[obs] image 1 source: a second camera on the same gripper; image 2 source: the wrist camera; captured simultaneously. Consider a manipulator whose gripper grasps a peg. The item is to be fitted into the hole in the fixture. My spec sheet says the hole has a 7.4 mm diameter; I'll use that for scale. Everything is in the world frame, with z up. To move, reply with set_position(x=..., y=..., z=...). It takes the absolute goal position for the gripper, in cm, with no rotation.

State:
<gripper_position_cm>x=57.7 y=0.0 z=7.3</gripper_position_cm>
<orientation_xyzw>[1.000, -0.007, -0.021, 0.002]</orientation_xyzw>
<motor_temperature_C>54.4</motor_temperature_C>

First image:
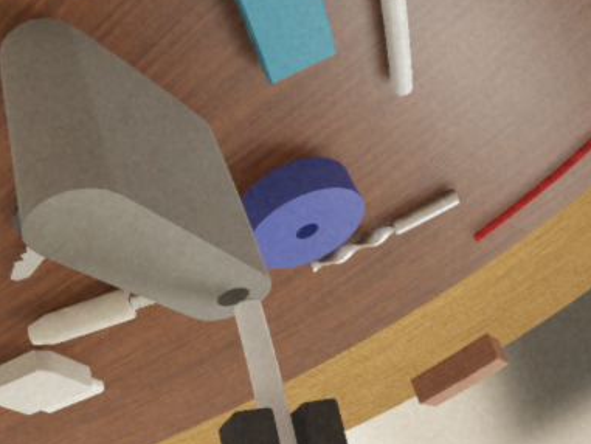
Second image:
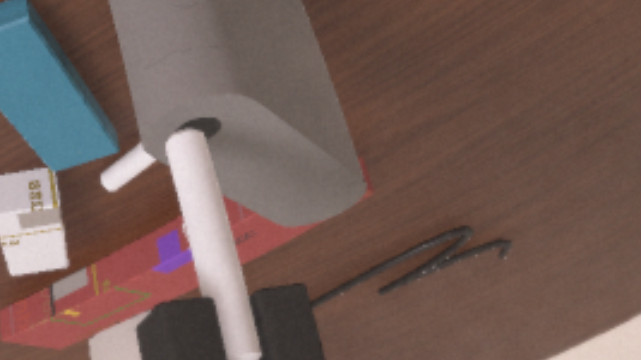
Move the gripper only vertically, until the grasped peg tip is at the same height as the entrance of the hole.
set_position(x=57.7, y=0.0, z=7.2)
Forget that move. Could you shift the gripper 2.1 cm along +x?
set_position(x=59.8, y=0.0, z=7.3)
